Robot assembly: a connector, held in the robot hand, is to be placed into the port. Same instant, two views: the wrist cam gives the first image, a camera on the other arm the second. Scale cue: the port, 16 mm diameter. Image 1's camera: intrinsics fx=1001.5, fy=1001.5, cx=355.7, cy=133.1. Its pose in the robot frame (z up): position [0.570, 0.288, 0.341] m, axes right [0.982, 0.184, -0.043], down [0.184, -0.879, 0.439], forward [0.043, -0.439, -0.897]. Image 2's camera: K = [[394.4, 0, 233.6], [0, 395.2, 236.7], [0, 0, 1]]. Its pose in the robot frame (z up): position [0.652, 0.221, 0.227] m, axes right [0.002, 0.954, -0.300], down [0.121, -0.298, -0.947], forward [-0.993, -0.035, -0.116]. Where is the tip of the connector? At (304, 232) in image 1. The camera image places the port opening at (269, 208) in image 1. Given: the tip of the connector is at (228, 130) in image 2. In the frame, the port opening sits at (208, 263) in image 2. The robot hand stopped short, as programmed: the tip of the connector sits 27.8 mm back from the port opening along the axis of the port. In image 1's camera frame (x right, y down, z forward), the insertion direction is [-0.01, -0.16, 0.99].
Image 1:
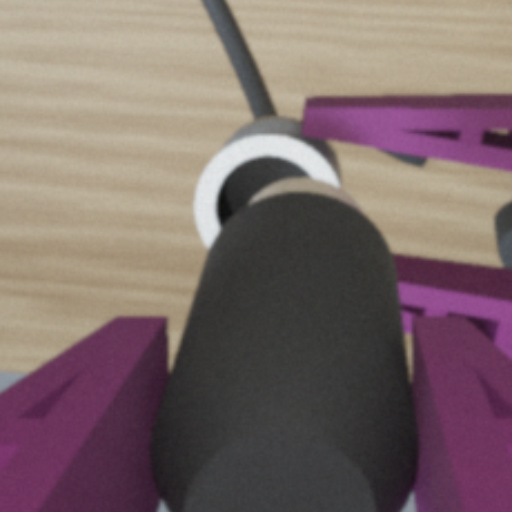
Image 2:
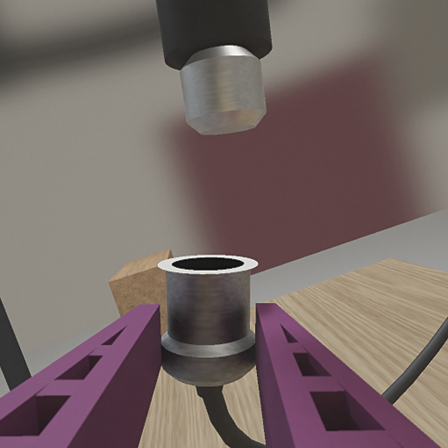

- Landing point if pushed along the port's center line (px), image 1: (311, 185)

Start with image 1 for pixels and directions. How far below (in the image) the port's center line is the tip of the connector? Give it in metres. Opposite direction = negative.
-0.0035

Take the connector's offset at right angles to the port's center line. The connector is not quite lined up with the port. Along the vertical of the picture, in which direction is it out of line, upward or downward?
Upward
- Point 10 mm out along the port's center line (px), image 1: (263, 224)

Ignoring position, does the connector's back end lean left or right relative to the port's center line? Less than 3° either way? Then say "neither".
neither

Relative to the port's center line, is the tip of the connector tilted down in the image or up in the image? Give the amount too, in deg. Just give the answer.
Up, 7°

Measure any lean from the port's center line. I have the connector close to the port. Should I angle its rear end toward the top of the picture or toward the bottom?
Top
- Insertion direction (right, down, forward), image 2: [0.00, 0.99, 0.12]
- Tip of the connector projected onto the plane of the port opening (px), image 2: (228, 268)
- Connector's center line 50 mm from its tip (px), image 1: (282, 493)

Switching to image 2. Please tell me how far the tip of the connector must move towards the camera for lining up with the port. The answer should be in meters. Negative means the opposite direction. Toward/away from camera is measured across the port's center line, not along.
-0.0057

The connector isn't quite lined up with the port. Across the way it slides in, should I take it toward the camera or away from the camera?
away
